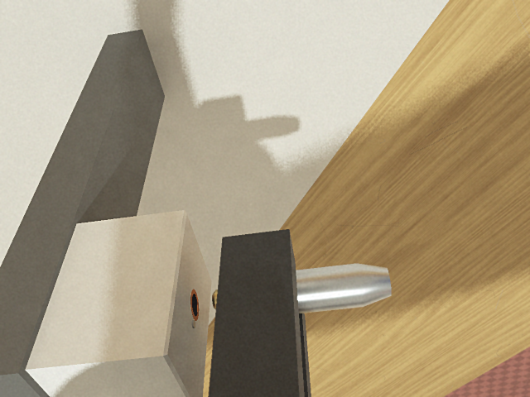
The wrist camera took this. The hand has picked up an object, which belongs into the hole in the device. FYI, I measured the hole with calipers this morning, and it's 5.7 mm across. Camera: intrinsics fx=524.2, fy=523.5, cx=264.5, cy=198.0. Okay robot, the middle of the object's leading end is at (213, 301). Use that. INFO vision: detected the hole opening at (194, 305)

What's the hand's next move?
It's lined up and straight, so slide it straight in.
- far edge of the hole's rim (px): (197, 304)
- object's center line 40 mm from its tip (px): (373, 283)
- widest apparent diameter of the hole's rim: 23 px
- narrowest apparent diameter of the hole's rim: 6 px
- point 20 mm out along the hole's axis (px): (273, 296)
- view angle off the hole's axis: 75.7°
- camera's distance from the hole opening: 13.6 cm
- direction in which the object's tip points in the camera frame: [-0.99, 0.13, 0.10]
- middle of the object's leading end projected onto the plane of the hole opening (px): (194, 303)
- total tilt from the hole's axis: 0.0°
